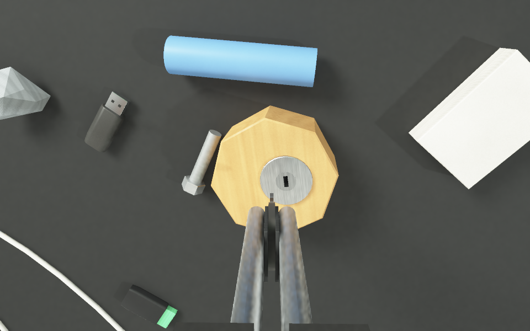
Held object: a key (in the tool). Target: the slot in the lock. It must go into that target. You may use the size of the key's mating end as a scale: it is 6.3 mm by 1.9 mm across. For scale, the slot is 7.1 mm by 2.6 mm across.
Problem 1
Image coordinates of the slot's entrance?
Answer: (285, 181)

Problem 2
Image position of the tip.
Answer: (271, 194)

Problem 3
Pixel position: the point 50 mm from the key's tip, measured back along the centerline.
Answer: (271, 245)

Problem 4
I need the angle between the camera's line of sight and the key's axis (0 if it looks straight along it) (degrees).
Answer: 25.1 degrees

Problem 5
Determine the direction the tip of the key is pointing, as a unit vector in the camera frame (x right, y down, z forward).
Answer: [0.02, -0.35, 0.94]

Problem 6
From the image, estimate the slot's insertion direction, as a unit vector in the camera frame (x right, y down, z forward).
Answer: [0.11, -0.35, 0.93]

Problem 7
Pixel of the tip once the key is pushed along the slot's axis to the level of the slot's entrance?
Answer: (274, 180)

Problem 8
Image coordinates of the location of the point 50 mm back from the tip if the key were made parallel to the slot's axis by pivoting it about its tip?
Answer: (261, 245)

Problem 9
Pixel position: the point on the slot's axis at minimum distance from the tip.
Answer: (283, 195)

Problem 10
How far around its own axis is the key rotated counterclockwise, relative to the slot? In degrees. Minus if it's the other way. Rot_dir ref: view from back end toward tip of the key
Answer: -7.3

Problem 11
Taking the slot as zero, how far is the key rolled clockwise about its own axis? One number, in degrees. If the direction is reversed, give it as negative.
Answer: +7.3

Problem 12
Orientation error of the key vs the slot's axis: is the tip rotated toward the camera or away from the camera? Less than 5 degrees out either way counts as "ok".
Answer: ok

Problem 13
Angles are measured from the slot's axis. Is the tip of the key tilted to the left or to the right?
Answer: The tip is tilted to the left.

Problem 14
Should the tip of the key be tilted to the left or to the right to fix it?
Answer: The tip should be tilted to the right.
